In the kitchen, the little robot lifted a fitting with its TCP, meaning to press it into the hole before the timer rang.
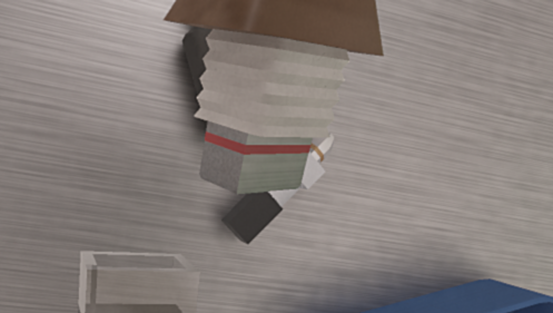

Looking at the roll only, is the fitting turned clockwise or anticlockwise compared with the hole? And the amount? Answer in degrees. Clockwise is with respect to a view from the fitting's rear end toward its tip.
Anticlockwise, 24.8°

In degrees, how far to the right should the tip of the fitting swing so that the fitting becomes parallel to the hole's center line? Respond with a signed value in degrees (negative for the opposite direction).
3.6

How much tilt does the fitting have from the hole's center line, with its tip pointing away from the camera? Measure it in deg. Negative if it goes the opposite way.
9.5

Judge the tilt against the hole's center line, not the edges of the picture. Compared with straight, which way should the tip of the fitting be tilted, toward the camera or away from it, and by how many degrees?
Toward the camera, 9.5°

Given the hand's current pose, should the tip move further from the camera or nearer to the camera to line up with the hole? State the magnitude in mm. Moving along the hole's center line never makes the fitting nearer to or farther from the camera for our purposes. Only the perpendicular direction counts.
Further, 2.8 mm
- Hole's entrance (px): (138,261)
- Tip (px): (250,183)
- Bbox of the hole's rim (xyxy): [92, 253, 186, 268]

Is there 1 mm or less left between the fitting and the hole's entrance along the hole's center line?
No
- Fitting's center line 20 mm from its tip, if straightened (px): (263,71)
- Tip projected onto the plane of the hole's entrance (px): (238,274)
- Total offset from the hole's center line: 20.5 mm
